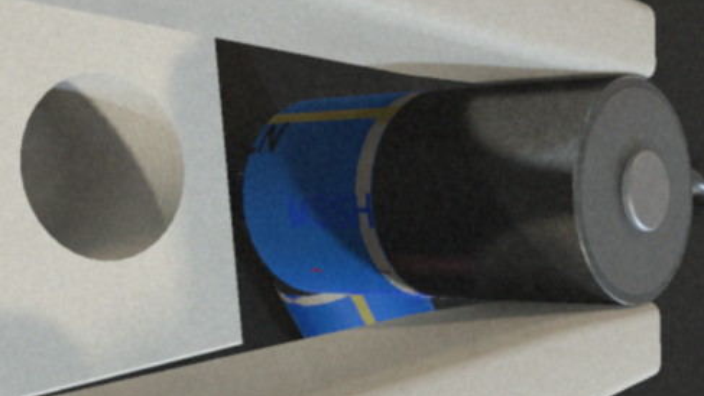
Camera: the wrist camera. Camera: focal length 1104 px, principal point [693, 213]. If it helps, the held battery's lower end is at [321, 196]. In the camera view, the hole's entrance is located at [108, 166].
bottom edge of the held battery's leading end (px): [327, 291]
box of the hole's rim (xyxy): [20, 72, 184, 261]
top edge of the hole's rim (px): [99, 71]
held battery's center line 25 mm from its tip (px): [467, 193]
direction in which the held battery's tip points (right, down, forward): [-0.88, 0.00, 0.47]
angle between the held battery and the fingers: 90 deg
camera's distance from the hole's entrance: 17.9 cm
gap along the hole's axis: 35 mm
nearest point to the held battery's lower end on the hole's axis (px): [301, 152]
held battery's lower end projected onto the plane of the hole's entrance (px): [130, 206]
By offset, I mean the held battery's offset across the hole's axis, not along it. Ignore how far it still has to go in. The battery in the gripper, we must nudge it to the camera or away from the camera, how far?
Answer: To the camera, 3 mm.
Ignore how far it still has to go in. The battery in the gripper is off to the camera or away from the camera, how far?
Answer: Away from the camera, 3 mm.
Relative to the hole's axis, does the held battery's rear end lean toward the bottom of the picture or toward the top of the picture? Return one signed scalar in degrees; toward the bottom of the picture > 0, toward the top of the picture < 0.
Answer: 1
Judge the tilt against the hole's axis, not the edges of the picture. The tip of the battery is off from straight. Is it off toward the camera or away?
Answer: away
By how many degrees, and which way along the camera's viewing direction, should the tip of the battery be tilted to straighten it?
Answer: 6° toward the camera
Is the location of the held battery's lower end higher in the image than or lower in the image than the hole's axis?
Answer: lower
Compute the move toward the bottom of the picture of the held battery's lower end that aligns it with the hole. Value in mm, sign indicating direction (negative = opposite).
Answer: -6
